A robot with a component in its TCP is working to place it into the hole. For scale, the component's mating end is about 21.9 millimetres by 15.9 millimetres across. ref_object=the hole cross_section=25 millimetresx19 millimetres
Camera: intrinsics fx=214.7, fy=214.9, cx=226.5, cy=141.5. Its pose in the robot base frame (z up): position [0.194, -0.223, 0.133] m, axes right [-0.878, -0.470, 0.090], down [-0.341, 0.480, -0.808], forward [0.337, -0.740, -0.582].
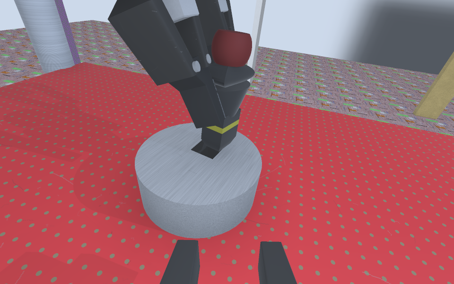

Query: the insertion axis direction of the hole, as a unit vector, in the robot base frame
[0.00, 0.00, -1.00]
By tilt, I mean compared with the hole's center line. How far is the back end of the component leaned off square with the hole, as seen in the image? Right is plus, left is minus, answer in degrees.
3°
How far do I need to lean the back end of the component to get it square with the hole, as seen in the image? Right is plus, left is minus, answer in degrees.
-3°
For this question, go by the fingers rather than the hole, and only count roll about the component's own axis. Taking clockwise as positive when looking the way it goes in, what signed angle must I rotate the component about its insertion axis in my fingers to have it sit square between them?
-17°
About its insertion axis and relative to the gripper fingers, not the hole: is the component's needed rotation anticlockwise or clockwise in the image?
anticlockwise
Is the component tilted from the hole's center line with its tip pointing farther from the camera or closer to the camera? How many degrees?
6° closer
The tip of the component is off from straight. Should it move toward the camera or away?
away
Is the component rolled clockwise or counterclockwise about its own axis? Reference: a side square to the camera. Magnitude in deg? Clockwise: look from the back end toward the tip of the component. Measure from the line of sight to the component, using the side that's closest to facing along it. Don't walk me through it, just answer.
29° clockwise
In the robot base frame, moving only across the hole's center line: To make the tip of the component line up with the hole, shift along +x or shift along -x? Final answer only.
+x
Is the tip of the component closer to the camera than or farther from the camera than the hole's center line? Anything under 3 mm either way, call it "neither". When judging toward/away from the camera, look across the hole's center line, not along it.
Closer
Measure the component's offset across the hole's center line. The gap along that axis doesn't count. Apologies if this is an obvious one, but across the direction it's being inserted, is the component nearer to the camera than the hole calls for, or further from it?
nearer
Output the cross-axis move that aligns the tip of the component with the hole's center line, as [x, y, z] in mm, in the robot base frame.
[7.1, -1.4, 0.0]
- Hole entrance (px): (210, 145)
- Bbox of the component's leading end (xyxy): [205, 137, 230, 151]
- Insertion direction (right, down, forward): [-0.09, 0.81, 0.58]
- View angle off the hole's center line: 53°
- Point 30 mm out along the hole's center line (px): (212, 110)
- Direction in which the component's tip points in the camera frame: [-0.14, 0.86, 0.50]
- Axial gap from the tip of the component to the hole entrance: 5.4 mm
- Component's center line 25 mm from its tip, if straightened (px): (220, 114)
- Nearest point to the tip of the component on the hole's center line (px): (210, 140)
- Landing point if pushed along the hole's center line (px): (217, 150)
